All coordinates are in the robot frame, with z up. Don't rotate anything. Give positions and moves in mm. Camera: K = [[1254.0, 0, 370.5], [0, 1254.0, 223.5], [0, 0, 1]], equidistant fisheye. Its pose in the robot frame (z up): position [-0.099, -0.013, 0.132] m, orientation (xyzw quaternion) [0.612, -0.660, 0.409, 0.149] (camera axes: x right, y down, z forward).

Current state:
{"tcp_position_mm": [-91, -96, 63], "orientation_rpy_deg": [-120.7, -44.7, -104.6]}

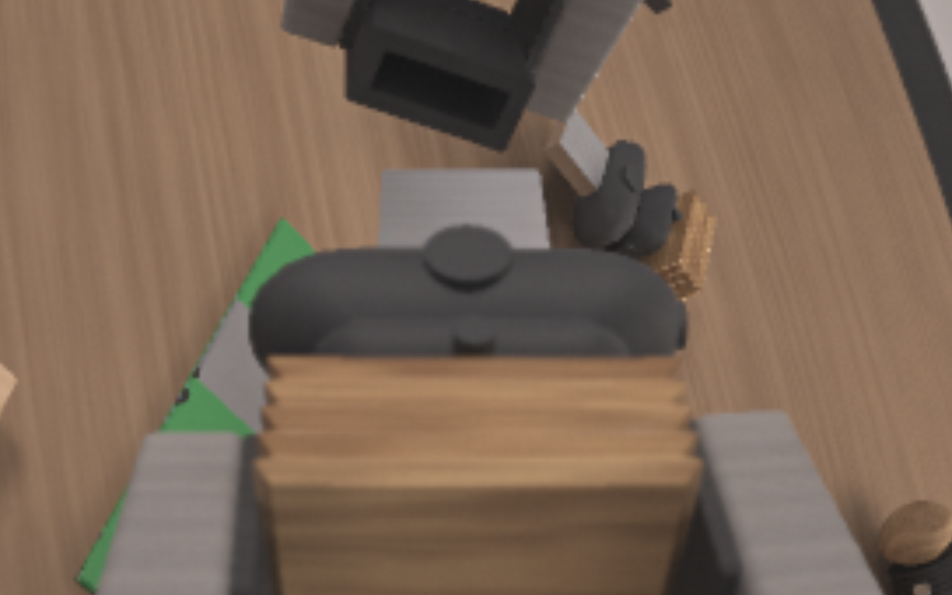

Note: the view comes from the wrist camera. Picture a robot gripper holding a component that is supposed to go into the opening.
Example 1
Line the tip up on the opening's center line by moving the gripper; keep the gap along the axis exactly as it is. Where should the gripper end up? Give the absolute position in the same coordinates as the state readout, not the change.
[-91, -96, 63]

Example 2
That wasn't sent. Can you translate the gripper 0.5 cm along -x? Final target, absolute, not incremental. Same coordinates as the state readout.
[-96, -96, 63]
